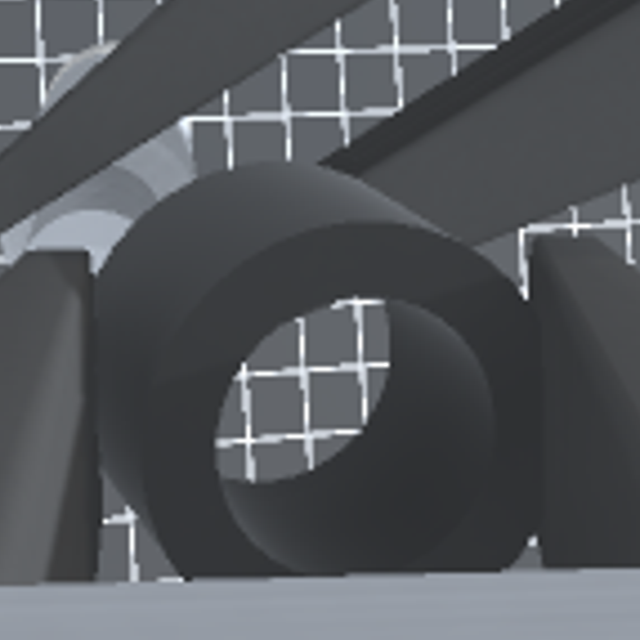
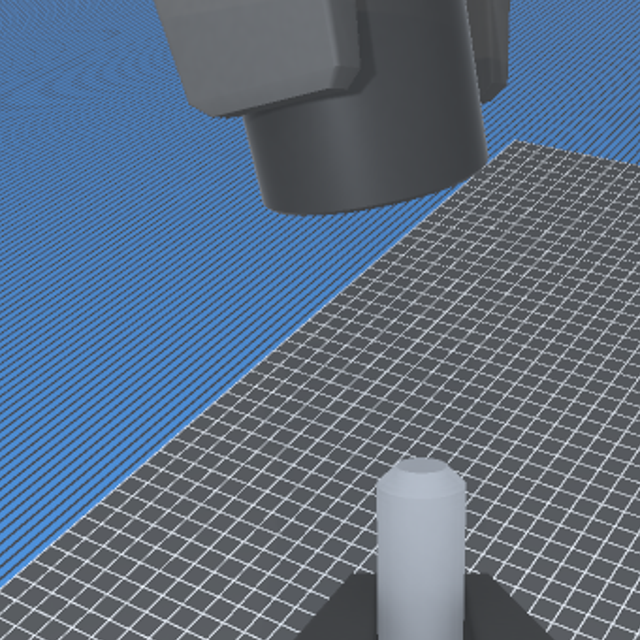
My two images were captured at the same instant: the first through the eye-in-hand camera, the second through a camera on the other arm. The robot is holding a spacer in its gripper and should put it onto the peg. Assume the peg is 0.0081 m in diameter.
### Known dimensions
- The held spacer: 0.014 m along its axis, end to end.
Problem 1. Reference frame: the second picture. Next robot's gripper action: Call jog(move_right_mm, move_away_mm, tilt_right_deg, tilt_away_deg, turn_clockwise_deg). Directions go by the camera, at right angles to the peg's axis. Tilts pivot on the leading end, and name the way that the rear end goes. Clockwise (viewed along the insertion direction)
jog(3.8, 7.4, 11, 9, 0)
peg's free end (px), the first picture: (91, 289)
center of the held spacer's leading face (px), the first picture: (266, 355)
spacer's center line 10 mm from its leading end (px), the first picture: (331, 414)
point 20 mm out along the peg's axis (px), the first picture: (81, 356)
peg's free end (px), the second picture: (421, 465)
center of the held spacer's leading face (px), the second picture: (375, 181)
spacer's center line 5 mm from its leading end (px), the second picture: (362, 115)
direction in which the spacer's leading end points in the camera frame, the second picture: [0.18, 0.87, 0.45]
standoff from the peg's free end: 25 mm
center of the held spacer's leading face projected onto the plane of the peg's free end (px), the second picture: (377, 492)
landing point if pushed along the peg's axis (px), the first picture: (246, 271)
